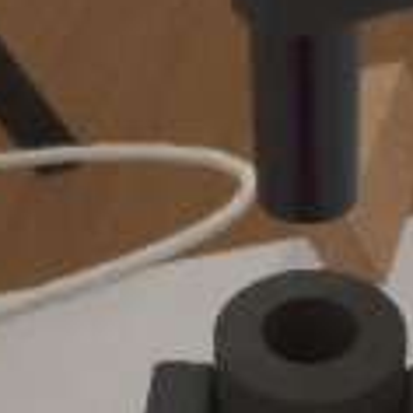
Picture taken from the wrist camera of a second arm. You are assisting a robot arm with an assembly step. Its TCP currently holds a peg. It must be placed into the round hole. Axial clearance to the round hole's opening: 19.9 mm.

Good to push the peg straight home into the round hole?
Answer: Yes. It's lined up and straight, so push it straight in.

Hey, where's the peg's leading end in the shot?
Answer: (307, 193)

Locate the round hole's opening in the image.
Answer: (310, 329)

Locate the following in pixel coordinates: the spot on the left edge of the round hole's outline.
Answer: (261, 329)

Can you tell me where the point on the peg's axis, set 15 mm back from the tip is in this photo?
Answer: (305, 72)

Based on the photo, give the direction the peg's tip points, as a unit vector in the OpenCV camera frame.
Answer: [0.02, 0.84, 0.55]

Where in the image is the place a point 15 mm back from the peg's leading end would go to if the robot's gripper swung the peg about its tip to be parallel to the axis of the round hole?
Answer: (305, 72)

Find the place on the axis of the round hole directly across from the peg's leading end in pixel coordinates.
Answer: (307, 193)

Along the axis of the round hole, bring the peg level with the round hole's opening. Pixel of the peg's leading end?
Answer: (310, 329)
